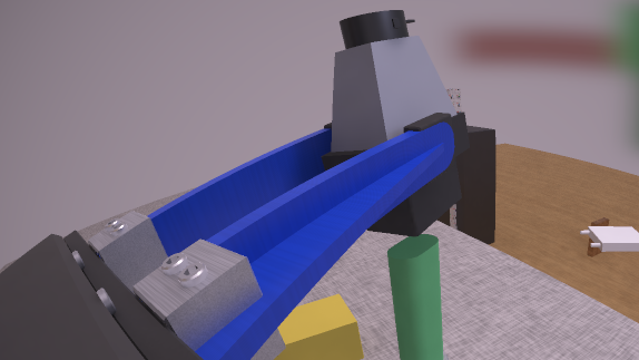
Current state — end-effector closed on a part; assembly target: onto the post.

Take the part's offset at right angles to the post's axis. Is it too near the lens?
No
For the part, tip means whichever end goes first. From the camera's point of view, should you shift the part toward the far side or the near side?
The near side
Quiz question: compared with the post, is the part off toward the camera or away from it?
Away from it
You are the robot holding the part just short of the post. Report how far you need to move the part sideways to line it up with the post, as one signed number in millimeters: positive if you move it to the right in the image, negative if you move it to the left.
-2.0 mm
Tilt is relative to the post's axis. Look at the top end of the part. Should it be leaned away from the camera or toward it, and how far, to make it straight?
Away from the camera, 4 degrees
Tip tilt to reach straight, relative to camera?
4° toward the camera.
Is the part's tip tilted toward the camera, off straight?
No.
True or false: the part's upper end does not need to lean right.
false
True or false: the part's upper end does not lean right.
true
